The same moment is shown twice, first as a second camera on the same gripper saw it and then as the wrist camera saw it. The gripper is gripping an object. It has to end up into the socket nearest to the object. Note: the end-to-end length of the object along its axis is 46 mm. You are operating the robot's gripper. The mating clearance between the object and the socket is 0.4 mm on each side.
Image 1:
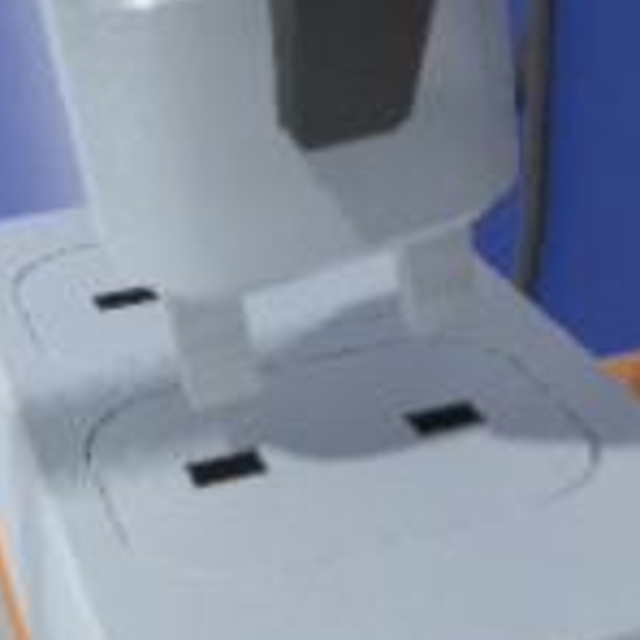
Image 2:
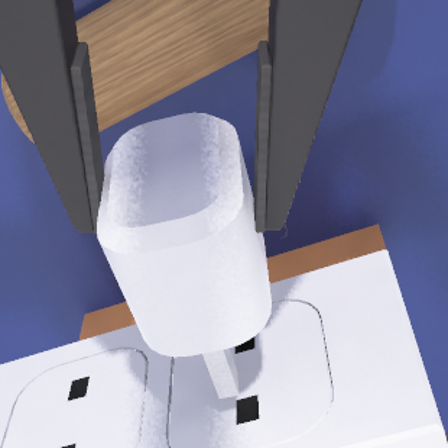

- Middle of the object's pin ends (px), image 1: (334, 358)
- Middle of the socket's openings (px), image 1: (338, 442)
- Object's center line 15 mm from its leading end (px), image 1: (311, 221)
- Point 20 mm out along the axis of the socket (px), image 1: (325, 247)
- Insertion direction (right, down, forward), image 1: [0.05, 0.92, 0.39]
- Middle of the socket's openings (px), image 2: (246, 373)
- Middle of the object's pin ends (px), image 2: (226, 346)
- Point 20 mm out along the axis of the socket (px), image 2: (213, 303)
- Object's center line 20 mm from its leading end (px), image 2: (203, 278)
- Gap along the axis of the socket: 8.1 mm
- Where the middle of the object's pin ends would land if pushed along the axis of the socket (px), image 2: (239, 373)
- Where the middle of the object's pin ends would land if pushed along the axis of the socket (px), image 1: (339, 434)
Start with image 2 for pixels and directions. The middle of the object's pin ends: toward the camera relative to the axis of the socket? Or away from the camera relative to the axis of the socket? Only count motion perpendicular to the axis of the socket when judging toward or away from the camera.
Away
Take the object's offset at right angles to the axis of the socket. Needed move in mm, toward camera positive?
1.0 mm
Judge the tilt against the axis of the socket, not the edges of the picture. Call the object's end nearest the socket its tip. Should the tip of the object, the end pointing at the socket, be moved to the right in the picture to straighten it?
Yes
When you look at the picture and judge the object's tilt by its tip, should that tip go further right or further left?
The tip should go further right.
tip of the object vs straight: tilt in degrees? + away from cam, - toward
+9°
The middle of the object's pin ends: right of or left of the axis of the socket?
Left
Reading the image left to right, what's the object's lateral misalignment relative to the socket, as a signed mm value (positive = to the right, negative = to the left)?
-1.3 mm
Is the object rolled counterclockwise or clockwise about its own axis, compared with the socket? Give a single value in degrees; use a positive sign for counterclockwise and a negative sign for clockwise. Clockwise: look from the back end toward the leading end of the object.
0
